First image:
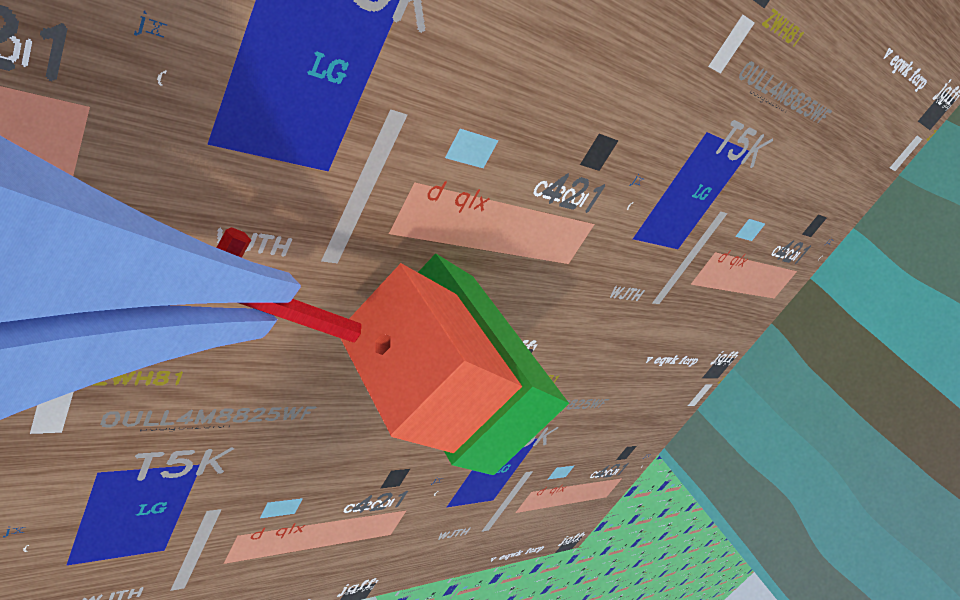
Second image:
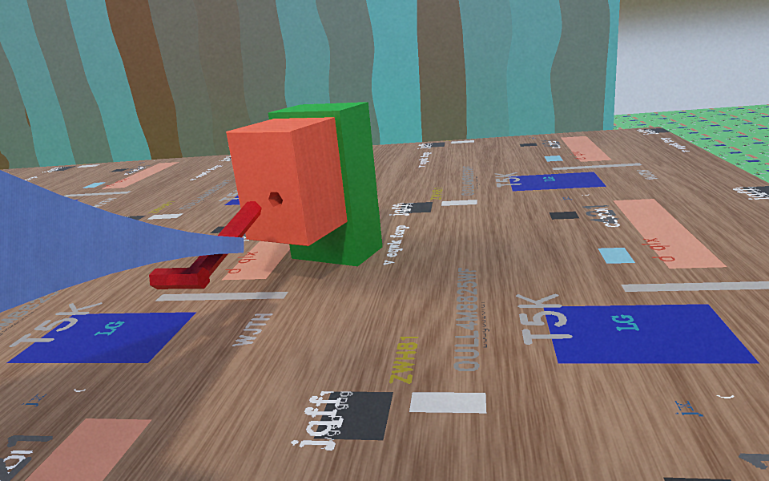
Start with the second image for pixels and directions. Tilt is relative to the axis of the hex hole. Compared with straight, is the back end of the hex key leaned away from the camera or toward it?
Toward the camera

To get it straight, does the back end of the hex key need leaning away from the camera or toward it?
Away from the camera

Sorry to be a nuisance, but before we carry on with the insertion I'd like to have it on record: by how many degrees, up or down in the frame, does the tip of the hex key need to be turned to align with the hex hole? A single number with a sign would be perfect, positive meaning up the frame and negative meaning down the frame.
-16°

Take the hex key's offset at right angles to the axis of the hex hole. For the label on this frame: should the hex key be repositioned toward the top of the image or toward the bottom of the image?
Bottom

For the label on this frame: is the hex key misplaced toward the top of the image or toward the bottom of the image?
Top
